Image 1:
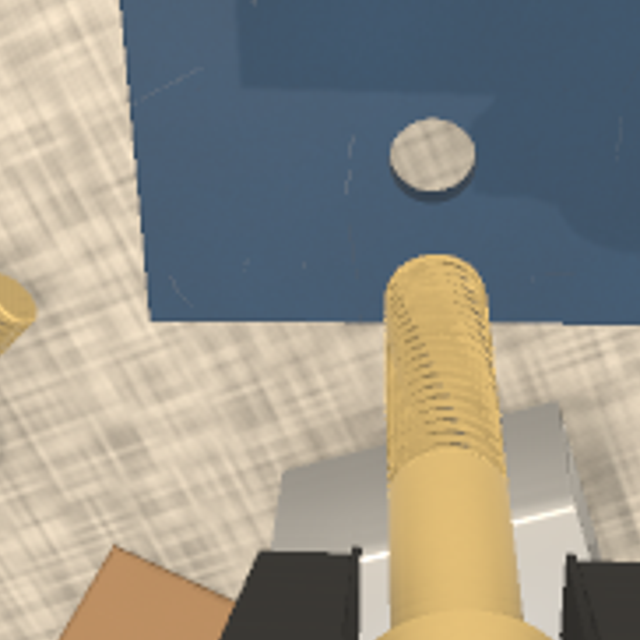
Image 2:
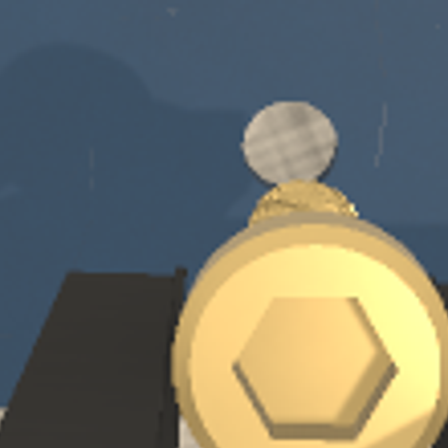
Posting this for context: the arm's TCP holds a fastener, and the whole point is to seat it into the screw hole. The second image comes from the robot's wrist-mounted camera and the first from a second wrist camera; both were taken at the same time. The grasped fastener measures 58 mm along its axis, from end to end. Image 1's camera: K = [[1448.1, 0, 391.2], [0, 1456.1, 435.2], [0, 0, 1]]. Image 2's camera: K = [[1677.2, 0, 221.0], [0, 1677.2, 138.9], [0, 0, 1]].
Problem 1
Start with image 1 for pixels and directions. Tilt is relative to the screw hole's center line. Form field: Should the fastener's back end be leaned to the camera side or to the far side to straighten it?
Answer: The back end should be leaned 7° to the camera side.
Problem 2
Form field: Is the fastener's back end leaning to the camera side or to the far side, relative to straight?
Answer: The back end leans 7° to the far side.
